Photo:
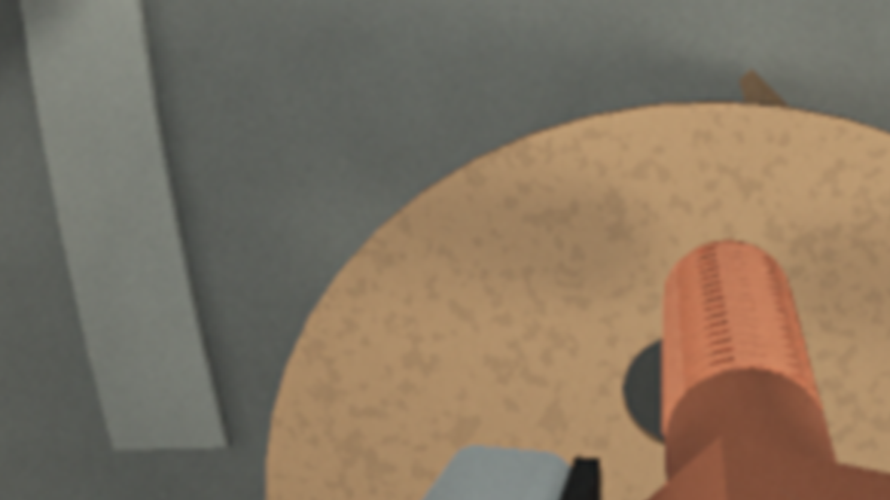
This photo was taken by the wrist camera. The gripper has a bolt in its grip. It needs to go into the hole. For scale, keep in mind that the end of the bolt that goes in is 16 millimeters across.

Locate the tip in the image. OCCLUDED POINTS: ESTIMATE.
(727, 297)

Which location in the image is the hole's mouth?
(686, 392)

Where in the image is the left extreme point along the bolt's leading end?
(668, 301)

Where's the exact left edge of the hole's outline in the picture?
(622, 396)

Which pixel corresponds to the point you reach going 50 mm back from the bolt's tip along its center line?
(752, 480)

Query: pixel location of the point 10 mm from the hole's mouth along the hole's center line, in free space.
(688, 422)

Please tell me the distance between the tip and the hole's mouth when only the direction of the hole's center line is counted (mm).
15 mm

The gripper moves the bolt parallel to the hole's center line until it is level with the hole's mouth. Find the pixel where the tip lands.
(722, 259)

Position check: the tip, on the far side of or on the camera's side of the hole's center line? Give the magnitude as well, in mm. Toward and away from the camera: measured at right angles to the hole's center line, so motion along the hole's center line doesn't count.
Camera's side, 19 mm

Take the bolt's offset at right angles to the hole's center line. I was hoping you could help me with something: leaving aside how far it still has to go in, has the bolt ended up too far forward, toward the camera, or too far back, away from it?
forward
